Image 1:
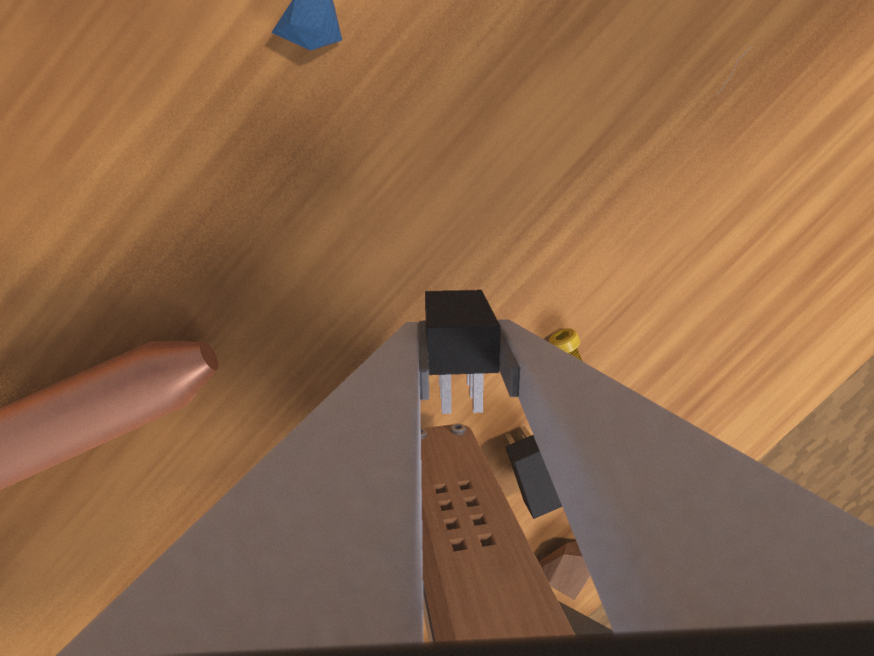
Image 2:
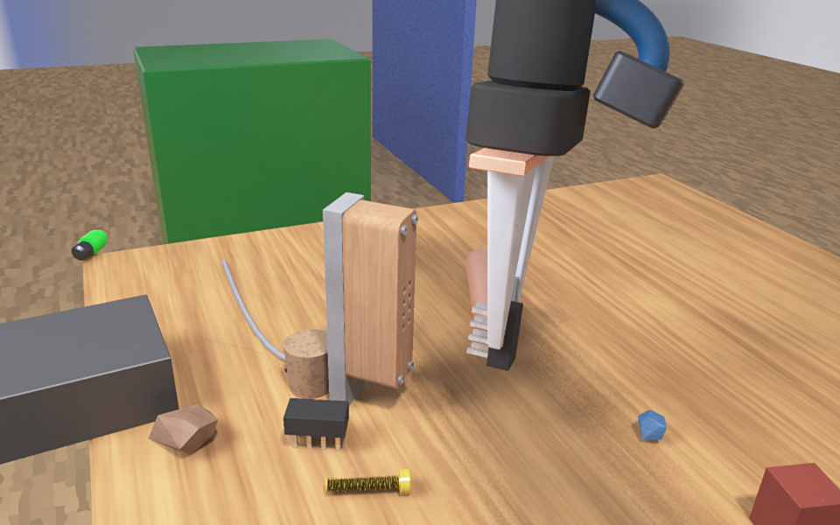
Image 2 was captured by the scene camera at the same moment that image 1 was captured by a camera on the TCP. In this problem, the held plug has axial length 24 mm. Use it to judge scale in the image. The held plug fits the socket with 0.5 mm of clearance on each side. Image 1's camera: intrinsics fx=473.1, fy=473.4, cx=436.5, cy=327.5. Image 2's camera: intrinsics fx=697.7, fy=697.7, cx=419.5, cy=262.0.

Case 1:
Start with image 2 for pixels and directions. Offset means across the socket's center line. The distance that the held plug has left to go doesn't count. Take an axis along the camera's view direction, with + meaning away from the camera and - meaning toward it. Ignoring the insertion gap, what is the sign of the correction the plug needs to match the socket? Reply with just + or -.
-

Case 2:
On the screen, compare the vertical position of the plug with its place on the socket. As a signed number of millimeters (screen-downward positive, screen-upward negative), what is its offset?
+4 mm
